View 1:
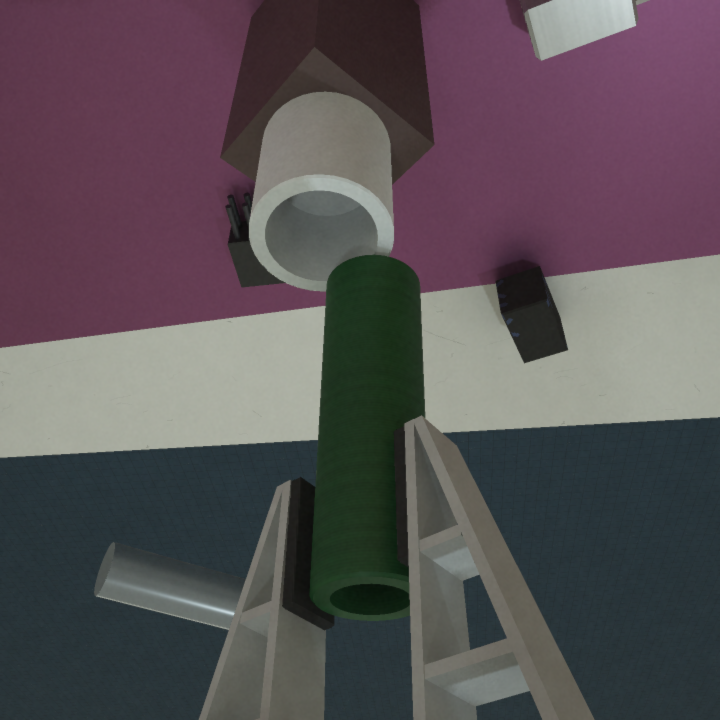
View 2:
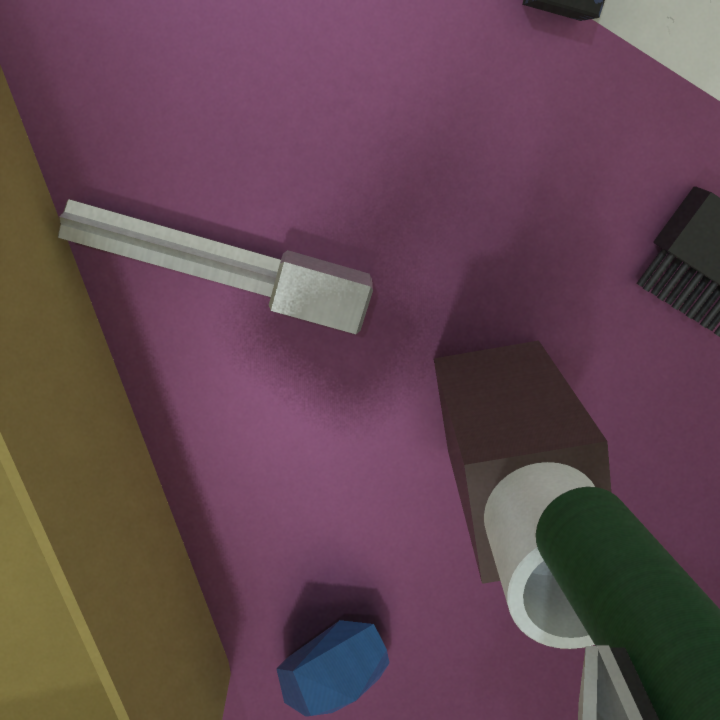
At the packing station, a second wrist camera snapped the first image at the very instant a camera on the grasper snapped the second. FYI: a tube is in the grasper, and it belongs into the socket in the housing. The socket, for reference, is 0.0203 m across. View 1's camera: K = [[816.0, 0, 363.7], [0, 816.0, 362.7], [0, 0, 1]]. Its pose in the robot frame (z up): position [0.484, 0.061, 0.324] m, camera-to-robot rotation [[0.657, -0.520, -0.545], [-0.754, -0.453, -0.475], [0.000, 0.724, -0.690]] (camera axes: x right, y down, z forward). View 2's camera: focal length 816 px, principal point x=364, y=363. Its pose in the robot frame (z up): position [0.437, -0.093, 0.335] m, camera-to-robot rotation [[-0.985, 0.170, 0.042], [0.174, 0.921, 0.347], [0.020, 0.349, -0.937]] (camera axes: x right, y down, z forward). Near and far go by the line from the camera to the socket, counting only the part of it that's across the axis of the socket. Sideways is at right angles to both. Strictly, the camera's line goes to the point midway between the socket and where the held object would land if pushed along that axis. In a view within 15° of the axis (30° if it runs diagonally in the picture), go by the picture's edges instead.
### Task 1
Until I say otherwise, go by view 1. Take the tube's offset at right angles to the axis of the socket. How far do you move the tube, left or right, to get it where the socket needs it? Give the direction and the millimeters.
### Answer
9.7 mm left
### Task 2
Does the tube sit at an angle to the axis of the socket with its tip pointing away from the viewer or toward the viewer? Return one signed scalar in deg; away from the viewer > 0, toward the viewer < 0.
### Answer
-6
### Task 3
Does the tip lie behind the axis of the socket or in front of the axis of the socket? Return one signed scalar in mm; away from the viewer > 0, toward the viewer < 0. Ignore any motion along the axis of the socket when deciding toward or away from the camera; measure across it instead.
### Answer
10.6
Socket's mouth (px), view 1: x=321, y=238
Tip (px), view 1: x=373, y=288
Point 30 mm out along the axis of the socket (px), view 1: x=314, y=358
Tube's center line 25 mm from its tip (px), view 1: x=372, y=396
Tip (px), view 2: x=583, y=531
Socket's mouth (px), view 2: x=576, y=593
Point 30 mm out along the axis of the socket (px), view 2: x=627, y=713
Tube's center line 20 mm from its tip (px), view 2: x=627, y=591
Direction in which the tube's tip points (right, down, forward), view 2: [-0.10, -0.28, 0.96]
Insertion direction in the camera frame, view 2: [-0.02, -0.35, 0.94]
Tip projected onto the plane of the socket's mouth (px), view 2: x=581, y=528
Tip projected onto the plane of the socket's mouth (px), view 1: x=373, y=284
